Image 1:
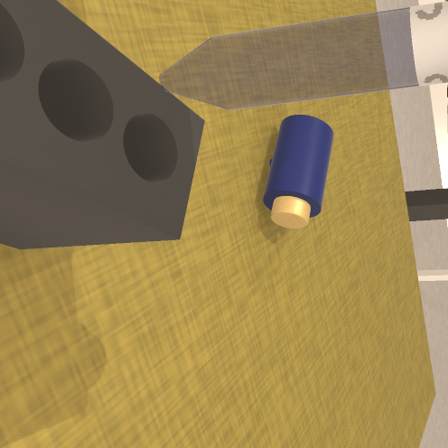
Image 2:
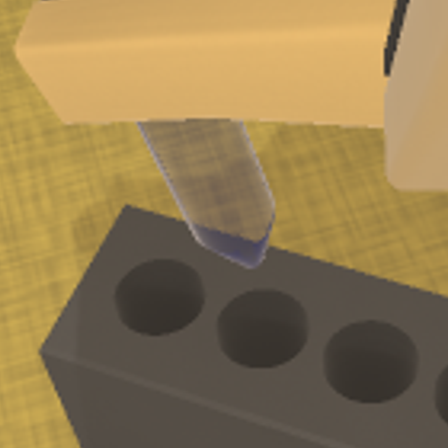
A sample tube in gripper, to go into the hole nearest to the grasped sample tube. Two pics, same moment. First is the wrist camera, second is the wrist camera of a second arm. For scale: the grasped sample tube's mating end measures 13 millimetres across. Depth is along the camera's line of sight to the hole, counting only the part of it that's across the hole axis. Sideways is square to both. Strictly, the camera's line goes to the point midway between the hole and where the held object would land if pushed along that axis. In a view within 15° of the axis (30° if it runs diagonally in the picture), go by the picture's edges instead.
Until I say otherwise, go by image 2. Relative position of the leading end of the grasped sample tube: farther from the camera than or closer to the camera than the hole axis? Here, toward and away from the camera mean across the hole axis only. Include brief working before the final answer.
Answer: Image 2: tip at (252, 259), hole at (262, 328)
Image 1: tip at (164, 82), hole at (78, 100)
Let g be the gap along the axis, d the offset away from image 2's camera, and s the offset to the right in image 2
s ≈ -0.1 mm
In image 2 it looks 10.8 mm out along the axis: 0.55 g + 0.84 d = 10.8
In image 1 it looks 14.3 mm out along the axis: 0.68 g - 0.16 d - 0.72 s = 14.3
Solving: g = 20.8 mm, d = -0.7 mm
Answer: closer
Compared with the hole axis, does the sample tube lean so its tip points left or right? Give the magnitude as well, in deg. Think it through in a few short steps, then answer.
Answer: Tip at (252, 259)
30 mm back along its center line: (197, 137)
If it were straight, that would be at (234, 128)
The difference has a component of 38.7 px left
At about 7.42 px/mm, that's 38.7 / 7.42 = 5.2 mm
Its back end leans asin(5.2 / 30) = 10° that way, so its tip points right
Answer: right, 10 degrees
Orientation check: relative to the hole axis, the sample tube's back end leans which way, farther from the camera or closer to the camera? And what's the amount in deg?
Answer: closer, 1 degree
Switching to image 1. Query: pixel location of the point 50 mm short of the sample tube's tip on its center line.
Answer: (432, 45)
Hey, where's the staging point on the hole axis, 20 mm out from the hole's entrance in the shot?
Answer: (161, 86)
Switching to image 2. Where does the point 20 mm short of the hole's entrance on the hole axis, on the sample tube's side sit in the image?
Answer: (253, 258)
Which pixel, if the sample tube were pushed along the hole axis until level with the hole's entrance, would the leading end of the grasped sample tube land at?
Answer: (262, 331)
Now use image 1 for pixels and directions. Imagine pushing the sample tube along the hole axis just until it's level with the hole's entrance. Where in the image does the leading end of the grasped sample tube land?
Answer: (78, 97)
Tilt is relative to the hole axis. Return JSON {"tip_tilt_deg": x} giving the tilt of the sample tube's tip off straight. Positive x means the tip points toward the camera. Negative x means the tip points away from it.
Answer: {"tip_tilt_deg": 10}
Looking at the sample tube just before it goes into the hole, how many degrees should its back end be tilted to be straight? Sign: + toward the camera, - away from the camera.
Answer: +10°
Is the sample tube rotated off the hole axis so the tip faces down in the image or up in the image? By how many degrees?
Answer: up, 2 degrees
